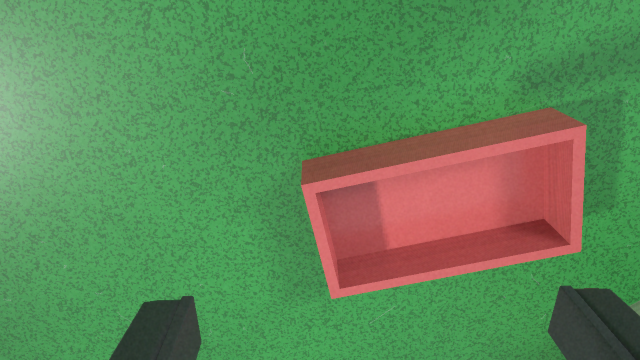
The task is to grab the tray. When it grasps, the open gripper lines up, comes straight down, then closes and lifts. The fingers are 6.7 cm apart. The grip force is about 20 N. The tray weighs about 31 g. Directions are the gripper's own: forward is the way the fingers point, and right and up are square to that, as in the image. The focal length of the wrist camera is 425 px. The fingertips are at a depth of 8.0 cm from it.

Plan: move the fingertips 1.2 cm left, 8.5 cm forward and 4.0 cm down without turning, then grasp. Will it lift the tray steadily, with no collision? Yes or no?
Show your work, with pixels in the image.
Open fingertips: (231, 246) and (394, 241)
Their height above the table: 0.4 cm
Way in: a finger hits the tray at (403, 276).
Answer: No

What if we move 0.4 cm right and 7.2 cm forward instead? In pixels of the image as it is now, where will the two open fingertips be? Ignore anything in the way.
(259, 168) and (454, 163)
